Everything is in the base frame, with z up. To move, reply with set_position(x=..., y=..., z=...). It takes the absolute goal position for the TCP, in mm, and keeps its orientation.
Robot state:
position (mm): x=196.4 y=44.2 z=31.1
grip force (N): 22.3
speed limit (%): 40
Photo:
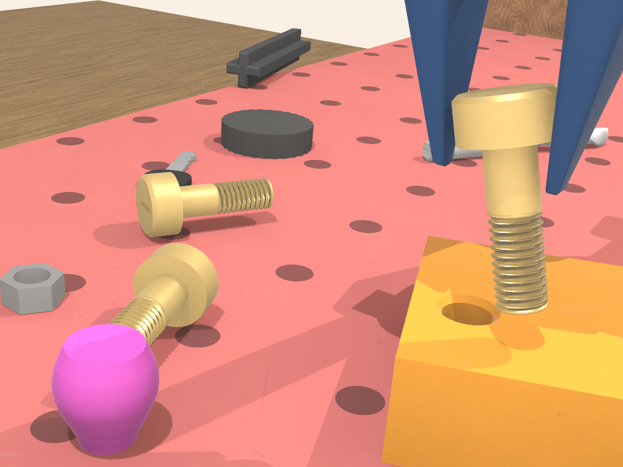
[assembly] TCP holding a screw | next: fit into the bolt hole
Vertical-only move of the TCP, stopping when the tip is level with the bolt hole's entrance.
set_position(x=196.4, y=44.2, z=21.2)
